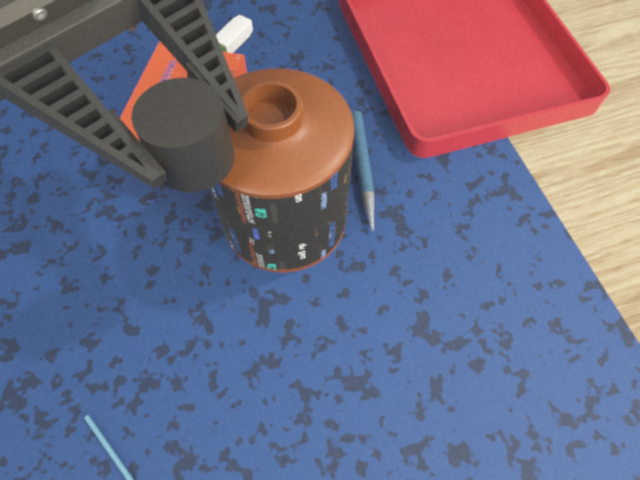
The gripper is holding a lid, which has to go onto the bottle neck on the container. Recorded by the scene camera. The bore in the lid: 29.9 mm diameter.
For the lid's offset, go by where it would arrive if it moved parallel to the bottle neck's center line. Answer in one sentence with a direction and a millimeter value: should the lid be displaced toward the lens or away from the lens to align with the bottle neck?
It should be displaced 21.9 mm away from the lens.

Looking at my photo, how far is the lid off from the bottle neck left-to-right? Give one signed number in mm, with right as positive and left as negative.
-37.7 mm

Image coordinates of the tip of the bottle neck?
(270, 103)

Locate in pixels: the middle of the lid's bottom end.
(194, 159)

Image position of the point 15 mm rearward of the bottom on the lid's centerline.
(186, 136)

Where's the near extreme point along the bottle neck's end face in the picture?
(277, 127)

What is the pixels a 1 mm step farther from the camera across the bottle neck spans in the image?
1.7

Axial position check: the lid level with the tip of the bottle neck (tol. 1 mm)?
Yes

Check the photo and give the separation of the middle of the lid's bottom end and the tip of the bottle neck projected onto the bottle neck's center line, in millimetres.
0.2

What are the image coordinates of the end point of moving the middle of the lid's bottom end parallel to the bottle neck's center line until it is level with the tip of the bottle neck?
(194, 159)
